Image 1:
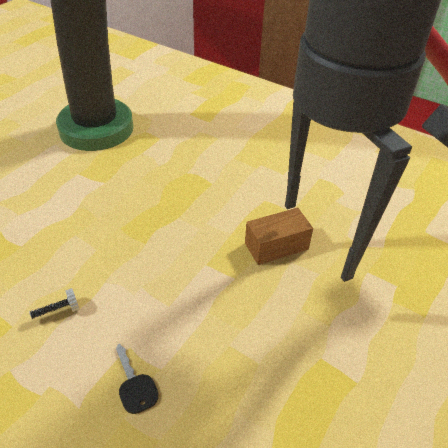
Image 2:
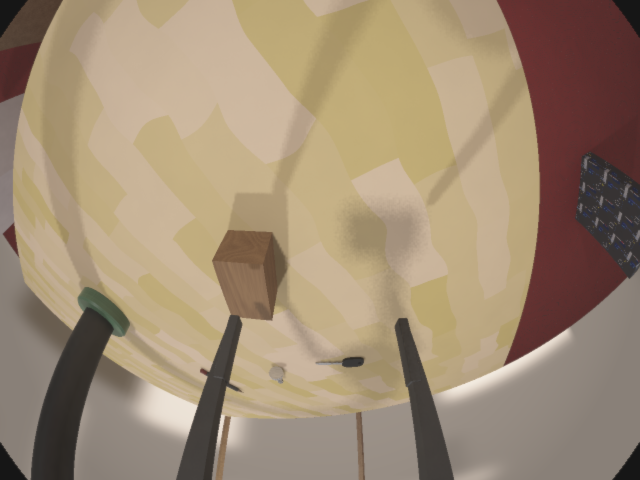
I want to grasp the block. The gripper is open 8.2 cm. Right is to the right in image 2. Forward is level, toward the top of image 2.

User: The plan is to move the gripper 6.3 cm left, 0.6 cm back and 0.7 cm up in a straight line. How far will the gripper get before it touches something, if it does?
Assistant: All the way
